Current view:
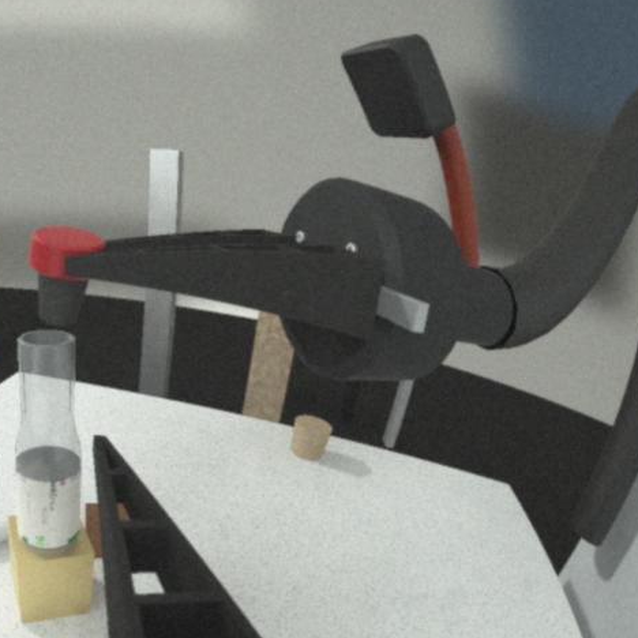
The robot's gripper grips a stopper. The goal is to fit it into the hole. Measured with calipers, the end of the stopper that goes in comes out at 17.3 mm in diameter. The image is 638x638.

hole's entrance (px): (46, 337)
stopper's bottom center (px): (57, 316)
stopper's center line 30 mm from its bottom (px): (68, 237)
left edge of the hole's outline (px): (22, 338)
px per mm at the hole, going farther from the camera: 0.8
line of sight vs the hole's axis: 73 degrees

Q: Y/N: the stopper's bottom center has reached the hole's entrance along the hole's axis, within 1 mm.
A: no
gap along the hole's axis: 7.9 mm
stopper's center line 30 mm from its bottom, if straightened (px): (57, 233)
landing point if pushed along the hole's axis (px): (57, 337)

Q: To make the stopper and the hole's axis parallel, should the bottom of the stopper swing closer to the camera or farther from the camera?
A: closer

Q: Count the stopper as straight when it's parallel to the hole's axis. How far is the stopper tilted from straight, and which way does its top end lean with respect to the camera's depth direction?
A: 13 degrees, top end toward the camera

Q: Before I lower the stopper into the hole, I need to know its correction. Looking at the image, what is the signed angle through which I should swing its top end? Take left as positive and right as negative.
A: 7°

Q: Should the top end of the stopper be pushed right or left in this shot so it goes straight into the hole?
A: Left.

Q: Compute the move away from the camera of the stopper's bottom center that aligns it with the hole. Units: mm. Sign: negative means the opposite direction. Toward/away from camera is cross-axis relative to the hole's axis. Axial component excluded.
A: -0.1
